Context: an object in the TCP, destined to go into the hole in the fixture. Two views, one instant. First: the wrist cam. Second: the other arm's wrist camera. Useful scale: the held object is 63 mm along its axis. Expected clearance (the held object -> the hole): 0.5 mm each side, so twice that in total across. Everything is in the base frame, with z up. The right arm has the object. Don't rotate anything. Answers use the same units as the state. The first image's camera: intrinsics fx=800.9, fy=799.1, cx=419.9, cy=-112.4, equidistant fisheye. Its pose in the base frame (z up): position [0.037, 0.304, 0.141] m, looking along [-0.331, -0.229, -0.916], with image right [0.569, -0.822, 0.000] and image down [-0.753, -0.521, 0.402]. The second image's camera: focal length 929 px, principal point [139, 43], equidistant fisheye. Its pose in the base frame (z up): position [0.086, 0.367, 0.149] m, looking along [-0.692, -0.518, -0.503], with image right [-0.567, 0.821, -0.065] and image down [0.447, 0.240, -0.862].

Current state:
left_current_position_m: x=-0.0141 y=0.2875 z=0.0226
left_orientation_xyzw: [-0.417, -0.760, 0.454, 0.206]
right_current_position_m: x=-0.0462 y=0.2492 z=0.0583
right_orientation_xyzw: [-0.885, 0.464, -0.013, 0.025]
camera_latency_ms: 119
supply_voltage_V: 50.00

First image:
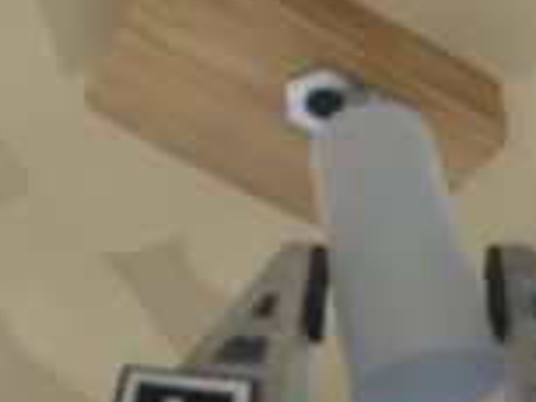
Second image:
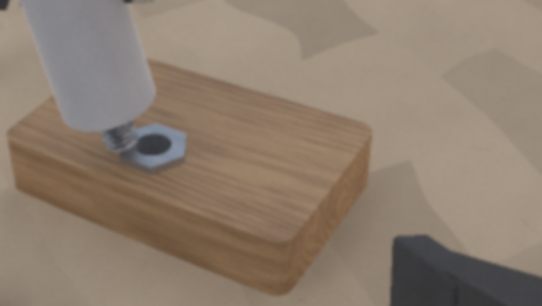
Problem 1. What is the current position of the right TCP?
x=-0.0462 y=0.2492 z=0.0583

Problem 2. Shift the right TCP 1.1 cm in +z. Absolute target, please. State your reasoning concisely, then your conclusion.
Now at x=-0.0462 y=0.2492 z=0.0583
Move by x=0.0000 y=0.0000 z=0.0110
x: -0.0462 + 0.0000 = -0.0462
y: 0.2492 + 0.0000 = 0.2492
z: 0.0583 + 0.0110 = 0.0693
Answer: x=-0.0462 y=0.2492 z=0.0693

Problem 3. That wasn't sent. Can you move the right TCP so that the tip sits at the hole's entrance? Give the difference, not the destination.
x=-0.0042 y=0.0058 z=-0.0012
